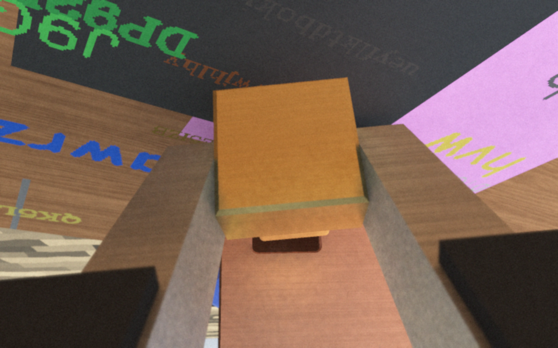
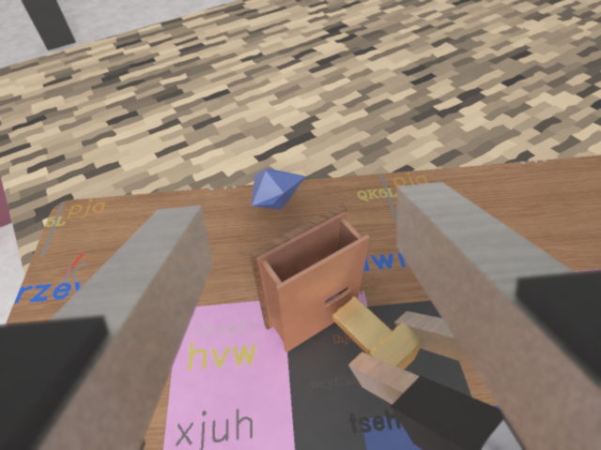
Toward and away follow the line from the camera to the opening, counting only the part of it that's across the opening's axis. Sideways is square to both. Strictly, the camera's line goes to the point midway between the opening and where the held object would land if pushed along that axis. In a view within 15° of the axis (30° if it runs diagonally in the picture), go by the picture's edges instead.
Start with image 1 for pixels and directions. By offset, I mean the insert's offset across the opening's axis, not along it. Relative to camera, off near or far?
Far
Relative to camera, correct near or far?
Near
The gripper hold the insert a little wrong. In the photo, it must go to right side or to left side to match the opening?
Left side
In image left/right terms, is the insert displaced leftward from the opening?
No
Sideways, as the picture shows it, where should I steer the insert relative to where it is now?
Further left
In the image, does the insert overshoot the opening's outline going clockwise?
No.
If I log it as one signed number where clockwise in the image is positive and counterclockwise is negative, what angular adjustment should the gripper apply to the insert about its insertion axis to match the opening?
2°
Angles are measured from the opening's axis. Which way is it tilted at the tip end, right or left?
right
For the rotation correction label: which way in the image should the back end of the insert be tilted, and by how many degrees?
Right, 7°
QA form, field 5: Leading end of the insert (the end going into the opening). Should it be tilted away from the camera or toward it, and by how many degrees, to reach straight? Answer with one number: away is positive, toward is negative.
-3°
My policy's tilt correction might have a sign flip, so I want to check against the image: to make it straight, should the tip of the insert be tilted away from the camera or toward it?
The tip should be tilted toward the camera.
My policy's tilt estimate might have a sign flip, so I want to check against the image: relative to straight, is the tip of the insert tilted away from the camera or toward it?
The tip is tilted away from the camera.
